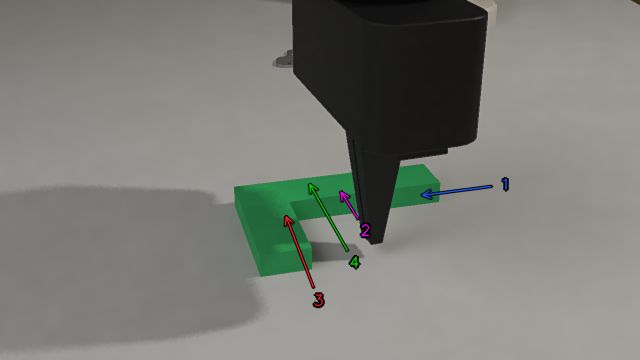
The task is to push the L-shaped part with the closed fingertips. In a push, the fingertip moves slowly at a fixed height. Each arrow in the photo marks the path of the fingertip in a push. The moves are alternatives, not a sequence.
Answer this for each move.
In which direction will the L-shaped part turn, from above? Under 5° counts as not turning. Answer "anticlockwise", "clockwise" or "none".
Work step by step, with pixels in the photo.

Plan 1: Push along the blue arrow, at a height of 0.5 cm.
Center of mass: [320, 206]
Path: [491, 186] to [422, 195]
Looking along the push, its line passes 0.1 cm left of the center of mass.
That leaves almost no lever to turn it.
Answer: none

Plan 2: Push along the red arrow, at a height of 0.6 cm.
Center of mass: [320, 206]
Path: [313, 287] to [286, 216]
Looking along the push, its line passes 2.0 cm left of the center of mass.
Pushing on the left turns it clockwise.
Answer: clockwise
